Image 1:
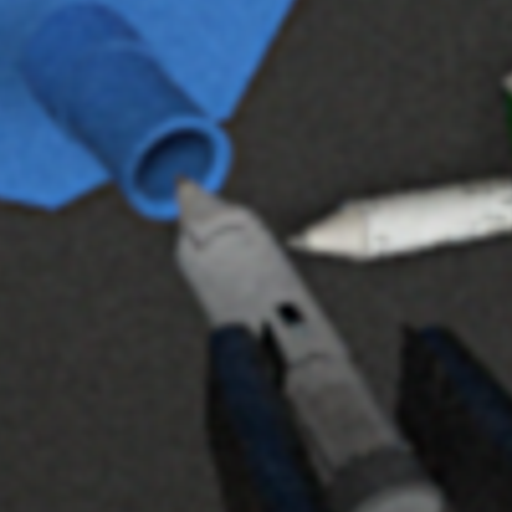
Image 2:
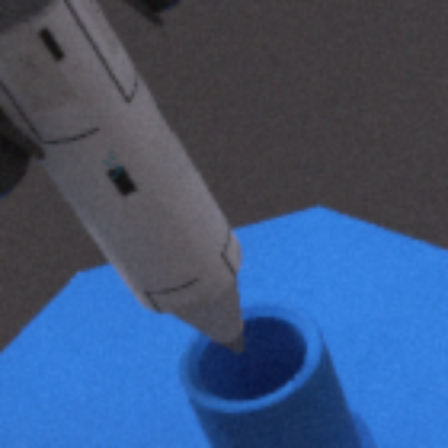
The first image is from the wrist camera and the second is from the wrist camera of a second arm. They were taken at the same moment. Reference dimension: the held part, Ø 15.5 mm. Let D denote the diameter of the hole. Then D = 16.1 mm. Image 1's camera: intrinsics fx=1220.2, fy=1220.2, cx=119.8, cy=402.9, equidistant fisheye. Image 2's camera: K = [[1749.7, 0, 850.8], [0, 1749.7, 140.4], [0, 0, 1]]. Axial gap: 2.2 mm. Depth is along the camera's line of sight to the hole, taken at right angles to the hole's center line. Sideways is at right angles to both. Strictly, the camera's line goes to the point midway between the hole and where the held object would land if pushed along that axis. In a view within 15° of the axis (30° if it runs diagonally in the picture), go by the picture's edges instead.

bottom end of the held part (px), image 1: (178, 178)
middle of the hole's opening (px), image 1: (179, 169)
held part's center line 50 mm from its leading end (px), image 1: (290, 357)
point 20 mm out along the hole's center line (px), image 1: (232, 229)
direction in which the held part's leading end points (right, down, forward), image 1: [-0.30, -0.67, 0.67]
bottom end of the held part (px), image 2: (239, 349)
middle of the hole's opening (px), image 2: (250, 352)
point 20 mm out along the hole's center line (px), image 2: (214, 266)
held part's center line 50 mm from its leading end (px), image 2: (101, 135)
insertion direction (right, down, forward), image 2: [0.01, 0.70, 0.71]
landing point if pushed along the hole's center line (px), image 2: (243, 358)
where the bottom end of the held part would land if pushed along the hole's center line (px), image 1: (173, 171)

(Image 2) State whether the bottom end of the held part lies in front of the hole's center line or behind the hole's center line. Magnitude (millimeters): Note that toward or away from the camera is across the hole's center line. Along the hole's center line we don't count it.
in front, 0.5 mm

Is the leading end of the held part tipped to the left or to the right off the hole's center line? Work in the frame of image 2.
right

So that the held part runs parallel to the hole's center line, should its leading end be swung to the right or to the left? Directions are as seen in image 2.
left

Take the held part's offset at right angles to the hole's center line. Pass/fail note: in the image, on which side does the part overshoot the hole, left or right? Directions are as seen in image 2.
Left

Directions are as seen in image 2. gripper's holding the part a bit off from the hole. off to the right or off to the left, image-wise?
to the left

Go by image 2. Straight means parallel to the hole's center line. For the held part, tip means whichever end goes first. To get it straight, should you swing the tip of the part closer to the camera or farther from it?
closer

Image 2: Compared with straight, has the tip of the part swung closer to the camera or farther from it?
farther
